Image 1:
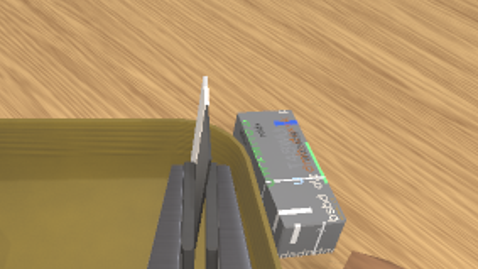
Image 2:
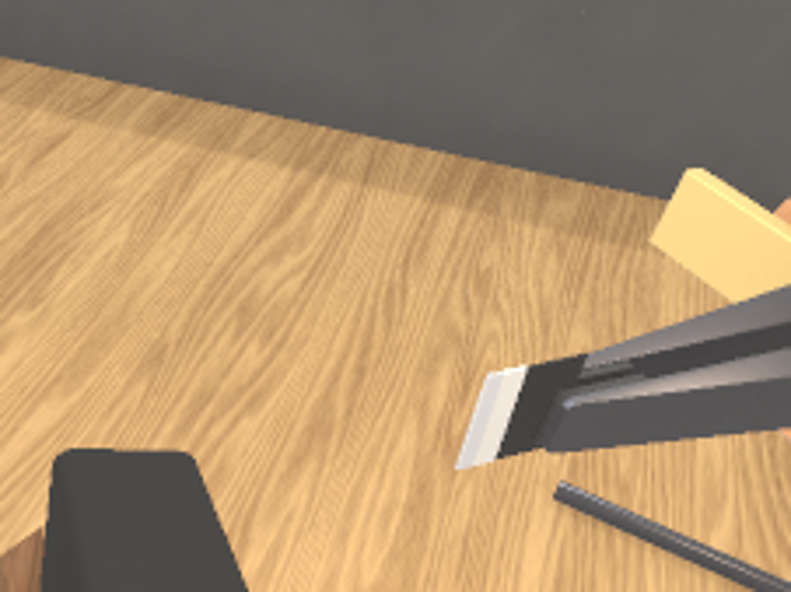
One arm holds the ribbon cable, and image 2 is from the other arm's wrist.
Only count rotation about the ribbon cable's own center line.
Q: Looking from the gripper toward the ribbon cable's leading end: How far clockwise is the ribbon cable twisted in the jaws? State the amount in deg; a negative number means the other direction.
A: 6
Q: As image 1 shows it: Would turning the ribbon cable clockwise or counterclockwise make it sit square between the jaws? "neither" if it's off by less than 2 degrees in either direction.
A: Counterclockwise
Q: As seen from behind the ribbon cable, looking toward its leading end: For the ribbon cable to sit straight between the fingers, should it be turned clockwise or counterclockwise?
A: Counterclockwise
